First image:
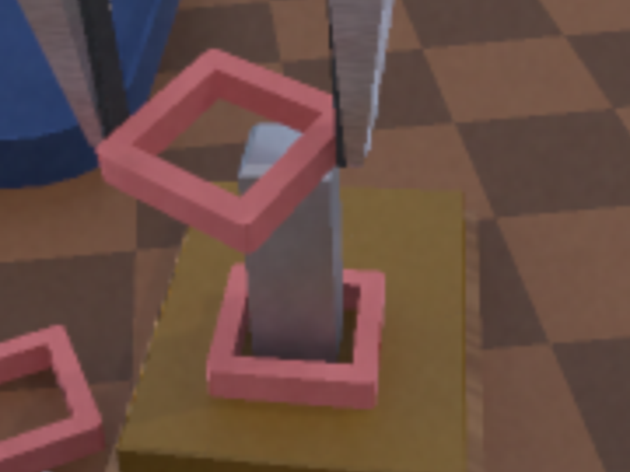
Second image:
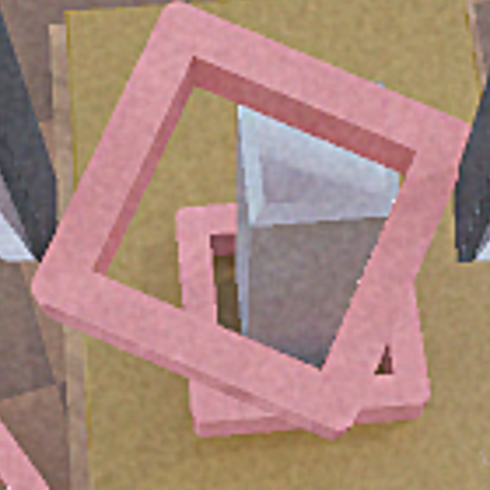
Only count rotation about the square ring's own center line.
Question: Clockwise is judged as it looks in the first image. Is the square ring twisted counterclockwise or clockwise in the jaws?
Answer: clockwise

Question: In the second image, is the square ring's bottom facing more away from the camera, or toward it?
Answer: away

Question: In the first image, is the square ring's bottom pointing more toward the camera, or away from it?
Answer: away

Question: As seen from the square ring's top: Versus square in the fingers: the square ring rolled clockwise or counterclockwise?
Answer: clockwise
